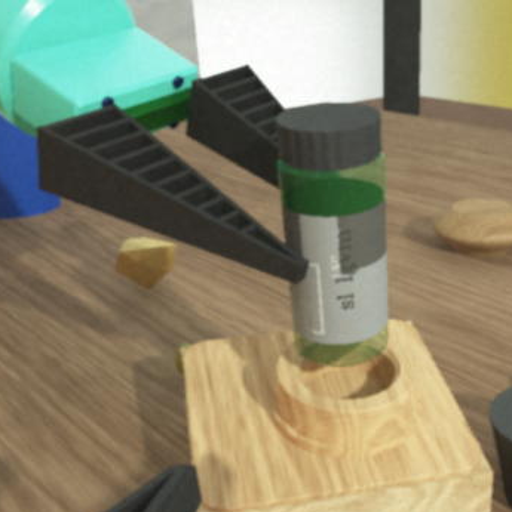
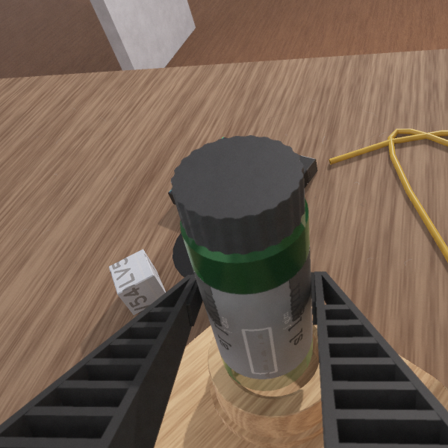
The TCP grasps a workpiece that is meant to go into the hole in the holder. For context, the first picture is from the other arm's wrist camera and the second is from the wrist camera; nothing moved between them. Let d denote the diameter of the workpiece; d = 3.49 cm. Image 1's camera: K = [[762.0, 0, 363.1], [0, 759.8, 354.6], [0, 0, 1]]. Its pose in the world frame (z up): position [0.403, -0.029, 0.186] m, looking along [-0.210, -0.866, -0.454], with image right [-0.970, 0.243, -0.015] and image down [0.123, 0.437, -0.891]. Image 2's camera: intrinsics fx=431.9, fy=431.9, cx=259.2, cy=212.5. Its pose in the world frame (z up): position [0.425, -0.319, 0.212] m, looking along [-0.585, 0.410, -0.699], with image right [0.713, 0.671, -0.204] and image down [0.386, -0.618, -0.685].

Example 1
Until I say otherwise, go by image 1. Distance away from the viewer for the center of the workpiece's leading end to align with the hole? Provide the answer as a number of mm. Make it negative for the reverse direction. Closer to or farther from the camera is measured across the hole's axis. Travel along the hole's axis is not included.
-4
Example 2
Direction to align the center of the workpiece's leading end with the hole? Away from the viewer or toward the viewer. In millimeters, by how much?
toward, 4 mm
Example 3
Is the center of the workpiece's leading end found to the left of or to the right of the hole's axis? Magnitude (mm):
left, 2 mm
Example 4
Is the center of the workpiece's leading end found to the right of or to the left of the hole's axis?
left
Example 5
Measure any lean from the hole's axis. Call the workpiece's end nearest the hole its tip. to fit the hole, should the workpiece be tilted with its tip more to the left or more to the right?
left
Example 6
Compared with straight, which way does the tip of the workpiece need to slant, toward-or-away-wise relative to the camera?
Away from the camera
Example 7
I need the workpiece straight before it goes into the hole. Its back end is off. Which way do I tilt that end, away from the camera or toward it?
Toward the camera.
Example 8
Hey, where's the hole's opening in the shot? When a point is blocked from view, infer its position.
[347, 366]
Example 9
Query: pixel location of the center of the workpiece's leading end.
[342, 343]
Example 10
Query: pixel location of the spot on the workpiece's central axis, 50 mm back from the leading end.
[334, 220]
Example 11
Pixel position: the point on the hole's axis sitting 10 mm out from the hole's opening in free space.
[347, 344]
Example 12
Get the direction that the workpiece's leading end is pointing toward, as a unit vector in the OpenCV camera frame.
[0.03, 0.83, 0.55]
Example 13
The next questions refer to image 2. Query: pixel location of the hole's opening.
[274, 350]
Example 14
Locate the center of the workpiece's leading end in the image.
[267, 348]
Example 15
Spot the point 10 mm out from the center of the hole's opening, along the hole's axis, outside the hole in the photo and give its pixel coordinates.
[272, 335]
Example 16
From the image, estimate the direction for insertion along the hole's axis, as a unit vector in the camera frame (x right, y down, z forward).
[0.10, 0.77, 0.63]
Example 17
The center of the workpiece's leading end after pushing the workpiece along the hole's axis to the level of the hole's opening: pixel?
[268, 359]
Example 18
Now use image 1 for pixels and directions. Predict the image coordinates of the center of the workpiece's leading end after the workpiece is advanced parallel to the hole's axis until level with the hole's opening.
[341, 359]
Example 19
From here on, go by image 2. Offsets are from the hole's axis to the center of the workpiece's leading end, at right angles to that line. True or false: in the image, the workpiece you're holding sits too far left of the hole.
True
